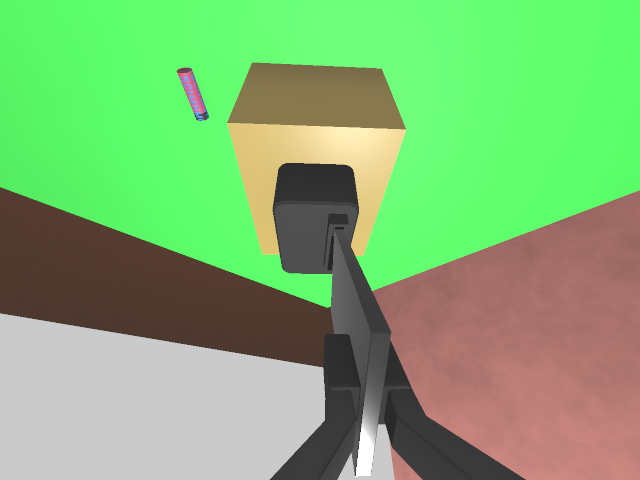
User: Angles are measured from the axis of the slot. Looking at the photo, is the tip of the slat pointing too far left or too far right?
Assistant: It's pointing too far left.

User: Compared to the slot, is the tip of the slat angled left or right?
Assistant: Left.

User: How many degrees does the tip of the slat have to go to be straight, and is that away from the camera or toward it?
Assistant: 34.7°, toward the camera

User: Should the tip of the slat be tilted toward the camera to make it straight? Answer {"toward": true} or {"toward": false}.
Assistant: {"toward": true}

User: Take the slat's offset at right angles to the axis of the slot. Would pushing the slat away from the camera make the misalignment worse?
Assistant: No

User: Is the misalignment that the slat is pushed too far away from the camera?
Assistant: No
